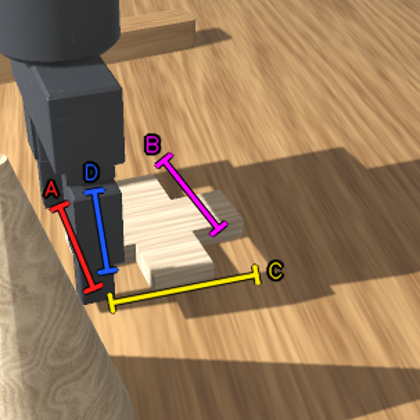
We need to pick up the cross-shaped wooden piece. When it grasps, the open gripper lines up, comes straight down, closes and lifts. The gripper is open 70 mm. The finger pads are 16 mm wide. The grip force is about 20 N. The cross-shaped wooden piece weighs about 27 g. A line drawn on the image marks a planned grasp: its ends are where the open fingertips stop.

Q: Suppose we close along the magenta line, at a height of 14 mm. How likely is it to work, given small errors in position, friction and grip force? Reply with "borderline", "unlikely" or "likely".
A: unlikely
